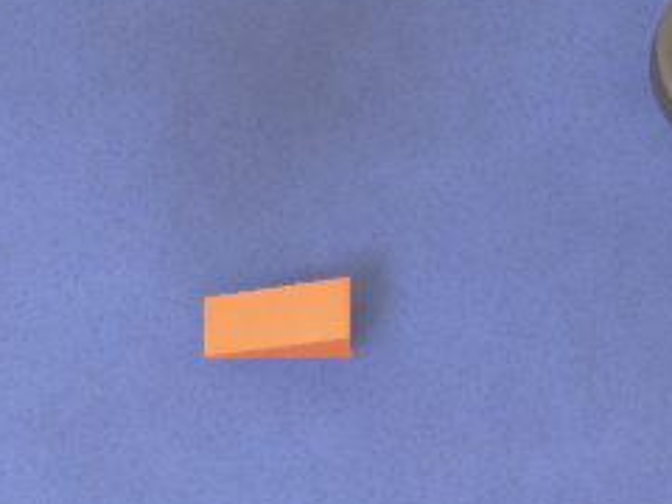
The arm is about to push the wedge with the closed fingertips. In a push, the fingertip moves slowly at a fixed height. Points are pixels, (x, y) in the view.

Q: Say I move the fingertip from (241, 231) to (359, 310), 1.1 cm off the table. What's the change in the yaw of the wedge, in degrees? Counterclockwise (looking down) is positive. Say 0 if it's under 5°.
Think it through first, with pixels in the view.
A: In the view, it goes mostly right.
The center of mass is at (296, 321).
The push's line passes above the center of mass.
Pushing right, above the center of mass, turns it clockwise.
Answer: -19
